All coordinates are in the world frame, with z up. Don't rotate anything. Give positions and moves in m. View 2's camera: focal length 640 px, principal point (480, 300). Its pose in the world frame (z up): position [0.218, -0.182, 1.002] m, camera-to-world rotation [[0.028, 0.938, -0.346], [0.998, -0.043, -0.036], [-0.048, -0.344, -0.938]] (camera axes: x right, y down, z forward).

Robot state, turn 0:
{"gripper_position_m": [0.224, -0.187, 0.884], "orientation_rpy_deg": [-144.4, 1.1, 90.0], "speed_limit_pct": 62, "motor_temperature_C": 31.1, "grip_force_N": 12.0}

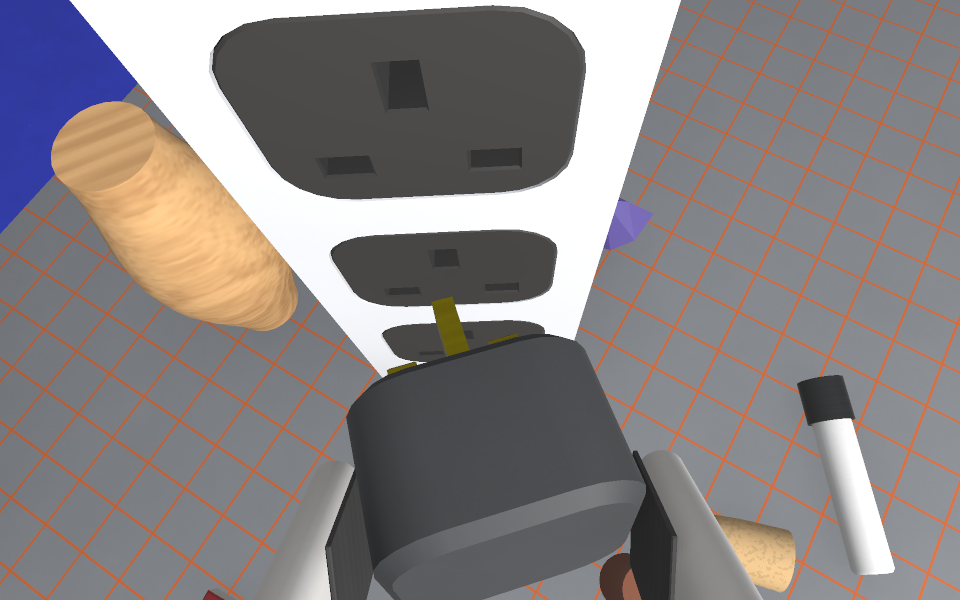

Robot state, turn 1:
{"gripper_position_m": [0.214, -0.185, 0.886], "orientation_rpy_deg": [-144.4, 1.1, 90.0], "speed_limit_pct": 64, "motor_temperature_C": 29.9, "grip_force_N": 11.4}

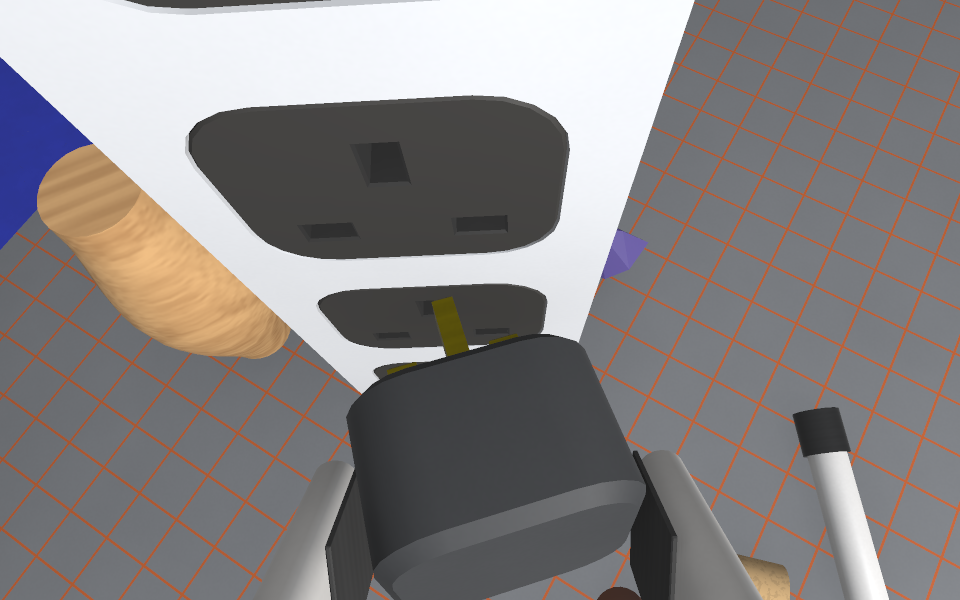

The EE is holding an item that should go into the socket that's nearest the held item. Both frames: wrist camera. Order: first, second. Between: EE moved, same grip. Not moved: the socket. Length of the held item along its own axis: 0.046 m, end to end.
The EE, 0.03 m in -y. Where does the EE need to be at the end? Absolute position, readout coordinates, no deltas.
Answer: [0.214, -0.215, 0.886]
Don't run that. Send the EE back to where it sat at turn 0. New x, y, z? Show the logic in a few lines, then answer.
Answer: Now at [0.214, -0.185, 0.886]
Move by [0.010, -0.002, -0.002]
x: 0.214 + 0.010 = 0.224
y: -0.185 - 0.002 = -0.187
z: 0.886 - 0.002 = 0.884
Answer: [0.224, -0.187, 0.884]
